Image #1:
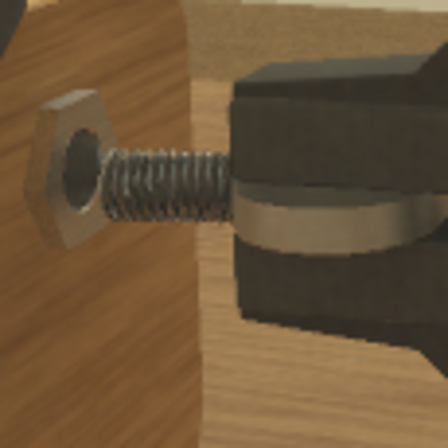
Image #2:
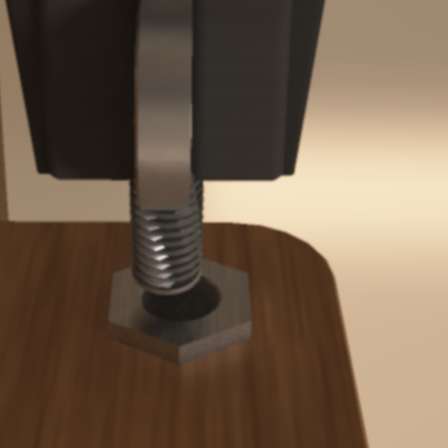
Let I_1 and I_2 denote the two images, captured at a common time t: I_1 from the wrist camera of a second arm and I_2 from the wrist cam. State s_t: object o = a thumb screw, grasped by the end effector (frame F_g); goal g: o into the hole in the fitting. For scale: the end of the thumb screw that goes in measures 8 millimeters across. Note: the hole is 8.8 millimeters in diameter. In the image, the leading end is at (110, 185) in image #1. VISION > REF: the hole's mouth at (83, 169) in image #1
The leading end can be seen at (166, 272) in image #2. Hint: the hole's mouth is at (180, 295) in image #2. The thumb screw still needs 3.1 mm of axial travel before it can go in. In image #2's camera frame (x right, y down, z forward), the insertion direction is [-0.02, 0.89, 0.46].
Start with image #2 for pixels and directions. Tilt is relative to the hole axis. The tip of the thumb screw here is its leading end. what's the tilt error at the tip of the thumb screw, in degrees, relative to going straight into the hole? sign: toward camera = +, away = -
-6°

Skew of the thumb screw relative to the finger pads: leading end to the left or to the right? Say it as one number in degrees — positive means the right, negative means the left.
0

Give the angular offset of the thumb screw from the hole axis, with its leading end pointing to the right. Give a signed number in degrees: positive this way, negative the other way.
0
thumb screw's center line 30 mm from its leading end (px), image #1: (383, 191)
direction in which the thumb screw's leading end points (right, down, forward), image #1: [-0.99, -0.01, 0.12]
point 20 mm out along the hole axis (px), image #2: (180, 139)
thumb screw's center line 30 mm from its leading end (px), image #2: (166, 35)
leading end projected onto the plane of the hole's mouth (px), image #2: (166, 295)
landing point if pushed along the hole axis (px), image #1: (83, 183)

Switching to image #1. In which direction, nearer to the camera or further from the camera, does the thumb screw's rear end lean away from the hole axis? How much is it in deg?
further, 6°
